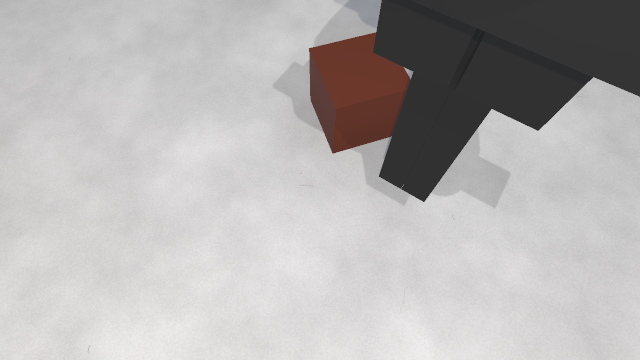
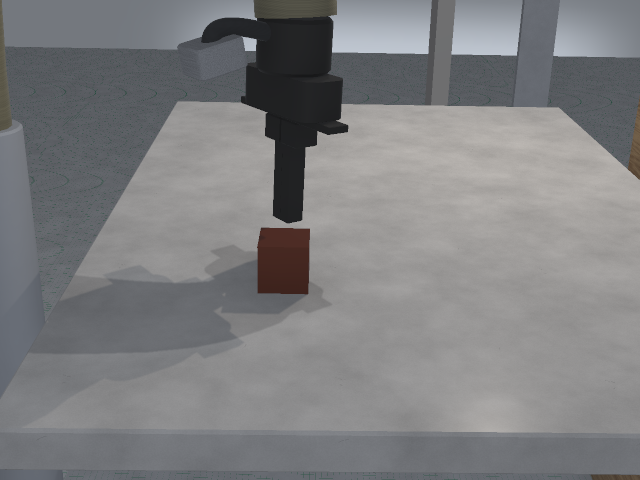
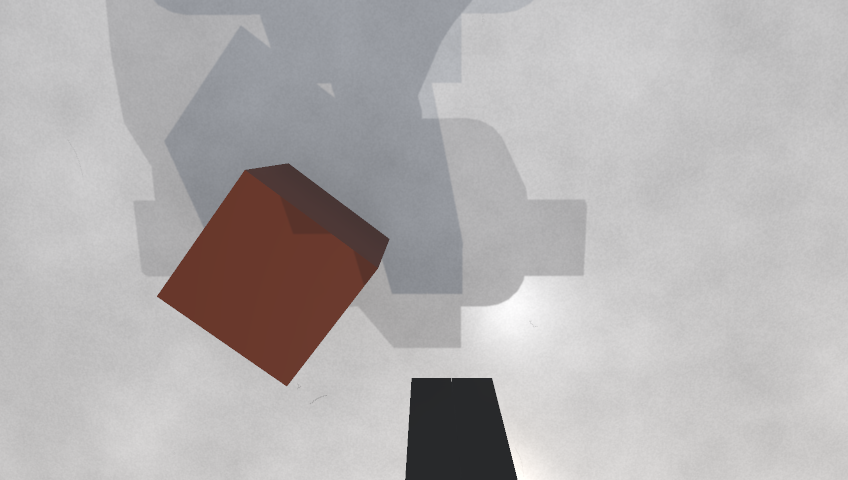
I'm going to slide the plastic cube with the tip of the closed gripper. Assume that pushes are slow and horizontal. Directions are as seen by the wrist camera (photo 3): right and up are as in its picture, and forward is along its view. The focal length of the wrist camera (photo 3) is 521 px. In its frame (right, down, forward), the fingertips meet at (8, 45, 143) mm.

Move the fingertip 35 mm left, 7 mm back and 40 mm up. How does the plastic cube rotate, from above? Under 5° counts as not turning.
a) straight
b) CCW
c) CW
b

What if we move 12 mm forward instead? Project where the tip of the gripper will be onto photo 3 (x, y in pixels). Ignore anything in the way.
(449, 389)

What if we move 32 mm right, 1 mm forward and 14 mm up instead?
(568, 348)

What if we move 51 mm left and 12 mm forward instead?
(279, 389)
